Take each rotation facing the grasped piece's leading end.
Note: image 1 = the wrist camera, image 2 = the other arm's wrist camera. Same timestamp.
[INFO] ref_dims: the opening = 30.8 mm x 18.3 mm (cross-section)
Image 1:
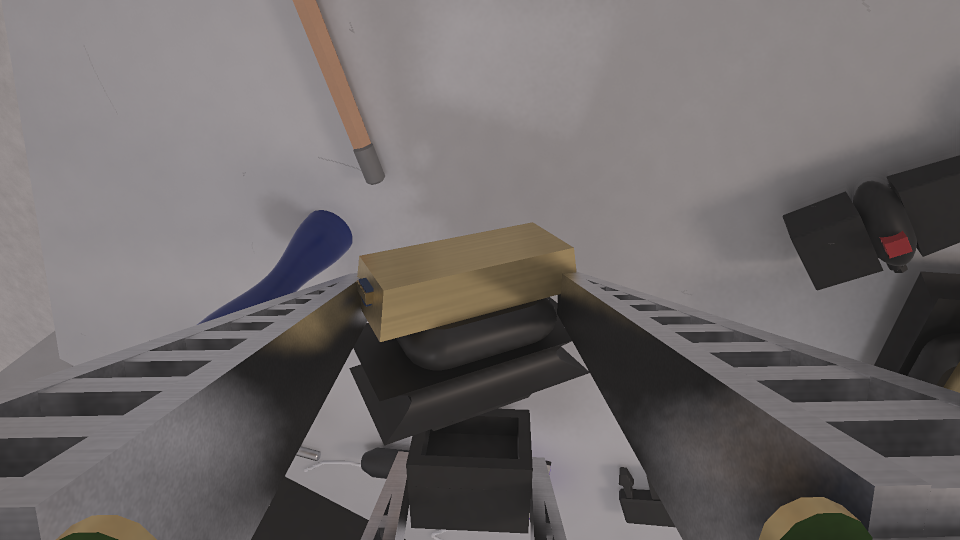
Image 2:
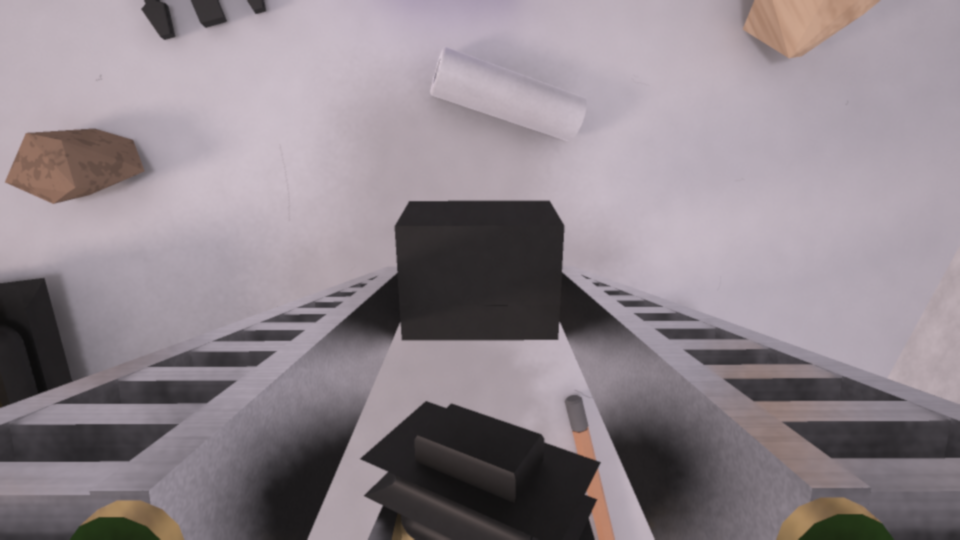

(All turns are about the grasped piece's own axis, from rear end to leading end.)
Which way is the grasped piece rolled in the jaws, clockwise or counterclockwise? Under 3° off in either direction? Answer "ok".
Clockwise

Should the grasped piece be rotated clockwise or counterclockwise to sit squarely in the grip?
Counterclockwise

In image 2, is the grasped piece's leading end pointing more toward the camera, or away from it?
Toward
